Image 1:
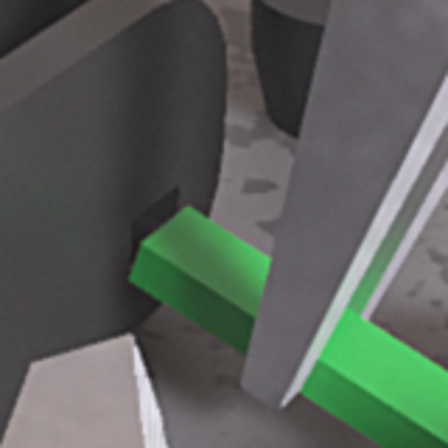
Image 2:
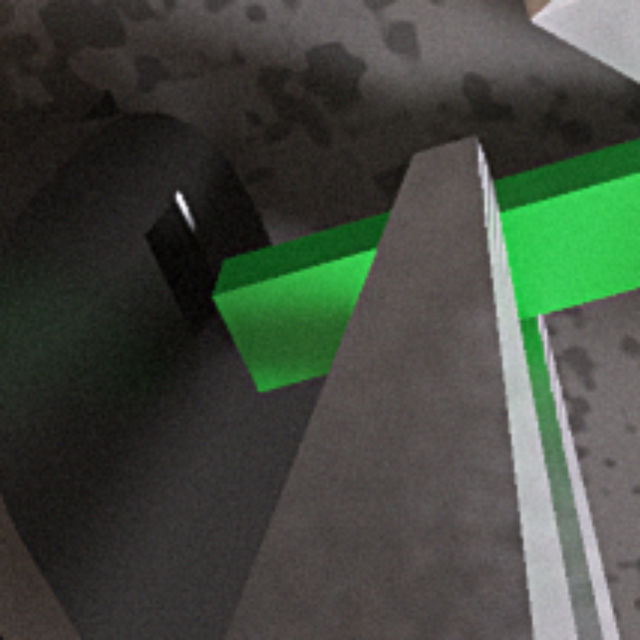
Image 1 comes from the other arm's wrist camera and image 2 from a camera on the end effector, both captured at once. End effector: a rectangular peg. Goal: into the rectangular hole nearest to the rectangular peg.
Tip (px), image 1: (158, 242)
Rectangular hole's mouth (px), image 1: (156, 225)
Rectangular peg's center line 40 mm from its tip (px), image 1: (410, 406)
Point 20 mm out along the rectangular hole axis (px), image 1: (284, 272)
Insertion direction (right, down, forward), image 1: [-0.83, -0.34, 0.44]
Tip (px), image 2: (241, 325)
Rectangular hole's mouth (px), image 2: (188, 267)
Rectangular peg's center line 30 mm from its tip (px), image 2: (541, 240)
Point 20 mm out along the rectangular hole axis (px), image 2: (372, 240)
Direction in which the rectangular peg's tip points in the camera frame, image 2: [-0.95, 0.28, 0.15]
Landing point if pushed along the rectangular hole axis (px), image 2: (204, 330)
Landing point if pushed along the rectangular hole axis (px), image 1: (132, 232)
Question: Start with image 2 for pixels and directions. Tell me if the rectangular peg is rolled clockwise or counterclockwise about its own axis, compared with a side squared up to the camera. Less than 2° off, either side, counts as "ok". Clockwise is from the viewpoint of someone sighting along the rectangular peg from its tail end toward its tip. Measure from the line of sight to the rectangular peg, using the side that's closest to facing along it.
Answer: Counterclockwise
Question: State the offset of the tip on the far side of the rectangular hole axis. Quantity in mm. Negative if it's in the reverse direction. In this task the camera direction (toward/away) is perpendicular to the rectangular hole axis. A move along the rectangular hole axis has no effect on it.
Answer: 1.5
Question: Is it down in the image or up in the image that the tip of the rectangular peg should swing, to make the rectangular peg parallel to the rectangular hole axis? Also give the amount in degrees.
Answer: Up, 7.9°
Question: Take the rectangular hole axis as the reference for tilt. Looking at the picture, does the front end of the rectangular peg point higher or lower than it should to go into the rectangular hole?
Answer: lower
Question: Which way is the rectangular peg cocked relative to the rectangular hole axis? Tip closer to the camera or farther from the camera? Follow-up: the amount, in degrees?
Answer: Closer, 12.9°
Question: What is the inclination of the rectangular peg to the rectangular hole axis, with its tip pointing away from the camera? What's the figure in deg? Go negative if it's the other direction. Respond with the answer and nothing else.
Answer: -12.9
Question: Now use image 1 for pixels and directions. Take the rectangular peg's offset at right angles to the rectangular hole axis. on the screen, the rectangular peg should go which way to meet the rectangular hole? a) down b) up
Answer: b
